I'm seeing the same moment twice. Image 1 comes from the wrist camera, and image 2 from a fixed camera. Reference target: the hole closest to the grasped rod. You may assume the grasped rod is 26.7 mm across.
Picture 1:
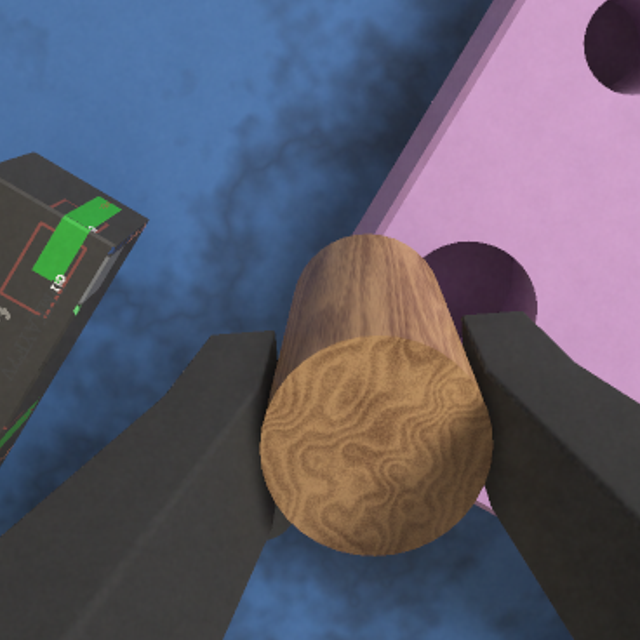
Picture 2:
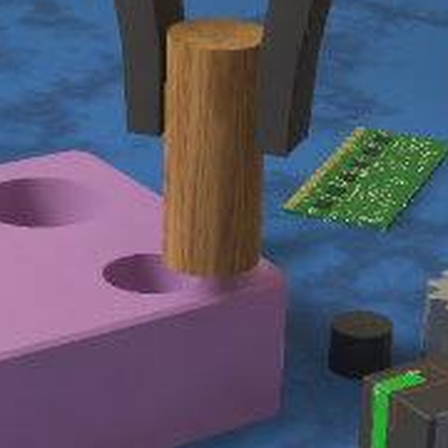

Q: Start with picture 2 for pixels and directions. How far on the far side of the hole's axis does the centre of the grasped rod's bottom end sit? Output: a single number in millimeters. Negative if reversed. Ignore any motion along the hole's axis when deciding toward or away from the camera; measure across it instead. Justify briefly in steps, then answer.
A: Picture 2: tip at [211, 257], hole at [152, 273]
Picture 1: tip at [367, 306], hole at [467, 310]
Let g be the gap along the axis, d the offset away from picture 2's camera, and s the offset to the right in picture 2
s ≈ 15.9 mm
In picture 2 it looks 4.7 mm out along the axis: 0.91 g + 0.42 d - 0.01 s = 4.7
In picture 1 it looks -7.2 mm out along the axis: 0.28 g + 0.96 d + 0.05 s = -7.2
Solving: g = 10.6 mm, d = -11.4 mm
Answer: -11.4
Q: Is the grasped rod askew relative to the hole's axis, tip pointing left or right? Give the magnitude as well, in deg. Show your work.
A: Tip at [211, 257]
50 mm back along its center line: [216, 88]
If it were straight, that would be at [219, 88]
The difference has a component of 3.2 px left
At about 3.79 px/mm, that's 3.2 / 3.79 = 0.8 mm
Its tail end leans asin(0.8 / 50) = 1° that way, so its tip points right
Answer: right, 1°
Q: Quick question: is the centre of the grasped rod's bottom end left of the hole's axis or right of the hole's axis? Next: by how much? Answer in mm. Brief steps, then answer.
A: Tip at [211, 257], hole at [152, 273]
Gap along the axis ≈ 10.5 mm
Pushed straight in, it lands at [209, 291]
Its miss has a component of 58.1 px right
Scale that way ≈ 3.67 px/mm
Offset = 58.1 / 3.67 = 15.8 mm
Answer: right, 15.8 mm
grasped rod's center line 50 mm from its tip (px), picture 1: [374, 401]
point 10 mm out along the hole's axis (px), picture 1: [472, 325]
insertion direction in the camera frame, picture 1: [-0.07, -0.18, 0.98]
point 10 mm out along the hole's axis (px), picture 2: [153, 240]
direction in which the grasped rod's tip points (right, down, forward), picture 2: [-0.10, 0.94, 0.32]
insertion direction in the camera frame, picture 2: [-0.12, 0.94, 0.31]
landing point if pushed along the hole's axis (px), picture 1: [367, 292]
